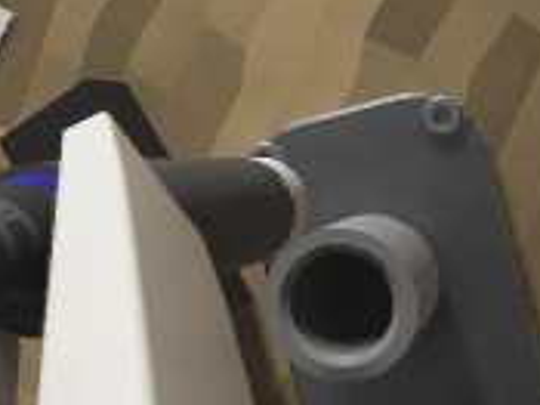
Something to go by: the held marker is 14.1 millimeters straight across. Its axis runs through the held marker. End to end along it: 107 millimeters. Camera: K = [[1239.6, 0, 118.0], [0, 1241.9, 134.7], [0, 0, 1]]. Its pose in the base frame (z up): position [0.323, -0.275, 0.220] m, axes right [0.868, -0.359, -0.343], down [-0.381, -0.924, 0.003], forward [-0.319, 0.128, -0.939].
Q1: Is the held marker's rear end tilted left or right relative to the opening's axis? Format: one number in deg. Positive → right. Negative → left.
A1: 0
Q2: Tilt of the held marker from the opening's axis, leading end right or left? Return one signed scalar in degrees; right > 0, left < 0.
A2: 0
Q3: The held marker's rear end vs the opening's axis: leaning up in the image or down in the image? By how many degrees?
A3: 1° up
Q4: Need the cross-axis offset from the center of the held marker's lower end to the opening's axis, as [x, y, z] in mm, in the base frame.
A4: [2.0, -17.2, 0.0]
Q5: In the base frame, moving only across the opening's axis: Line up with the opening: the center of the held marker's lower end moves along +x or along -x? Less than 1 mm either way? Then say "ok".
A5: +x
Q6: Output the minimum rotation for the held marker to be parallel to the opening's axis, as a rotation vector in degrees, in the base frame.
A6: [1, -1, 0]
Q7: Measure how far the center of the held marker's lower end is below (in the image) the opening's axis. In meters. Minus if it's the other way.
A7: -0.0151
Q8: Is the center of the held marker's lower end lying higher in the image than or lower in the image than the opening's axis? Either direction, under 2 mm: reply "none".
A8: higher
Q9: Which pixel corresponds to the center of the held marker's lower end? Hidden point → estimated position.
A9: (260, 207)
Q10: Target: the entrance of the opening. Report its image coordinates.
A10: (339, 305)
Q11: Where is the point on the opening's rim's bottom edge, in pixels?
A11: (339, 357)
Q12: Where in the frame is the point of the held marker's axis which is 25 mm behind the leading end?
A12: (212, 216)
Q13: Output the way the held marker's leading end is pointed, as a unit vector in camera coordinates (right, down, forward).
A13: [0.34, 0.01, 0.94]
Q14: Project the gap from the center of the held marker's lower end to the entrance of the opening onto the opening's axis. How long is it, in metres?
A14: Hard to tell from nearly end-on: roughly 0.0110 to 0.0310 m. A look from the side would settle it.
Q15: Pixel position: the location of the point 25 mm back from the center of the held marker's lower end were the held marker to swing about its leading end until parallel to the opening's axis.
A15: (211, 219)
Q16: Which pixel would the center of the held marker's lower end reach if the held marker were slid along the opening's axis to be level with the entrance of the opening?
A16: (283, 201)
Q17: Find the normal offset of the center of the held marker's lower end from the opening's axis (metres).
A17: 0.0173
